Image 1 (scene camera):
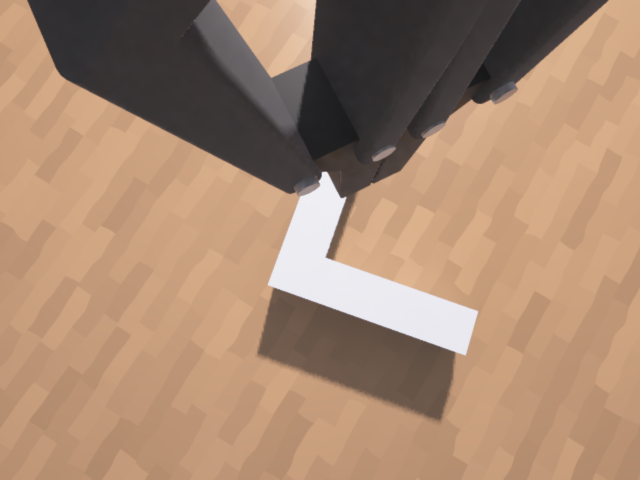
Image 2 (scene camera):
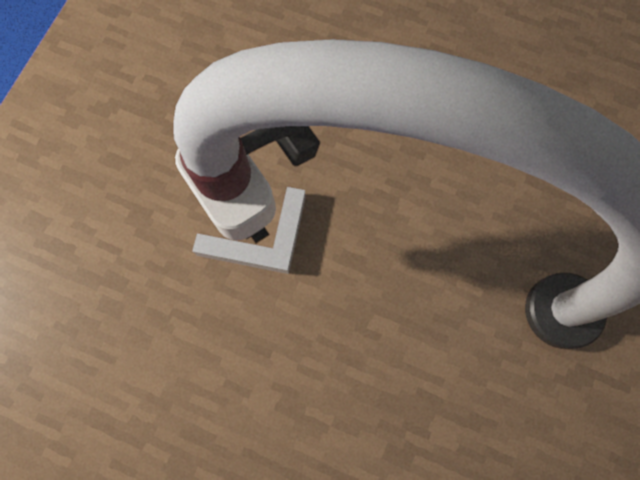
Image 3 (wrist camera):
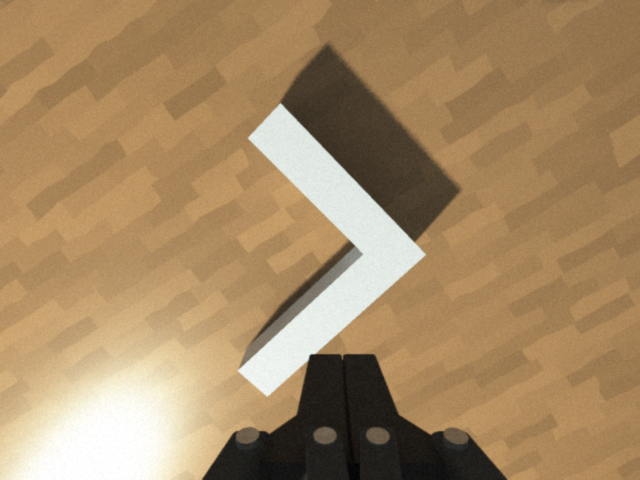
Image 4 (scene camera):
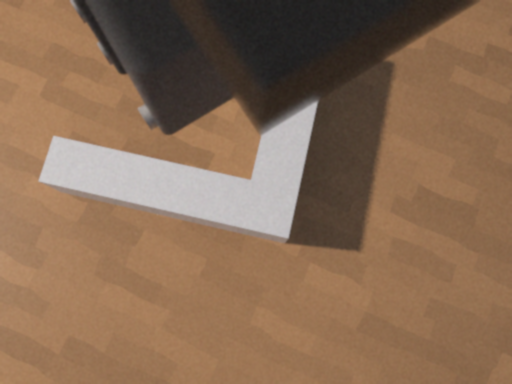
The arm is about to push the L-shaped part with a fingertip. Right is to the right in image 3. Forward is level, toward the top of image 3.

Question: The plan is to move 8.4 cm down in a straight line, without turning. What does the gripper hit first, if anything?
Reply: Nothing
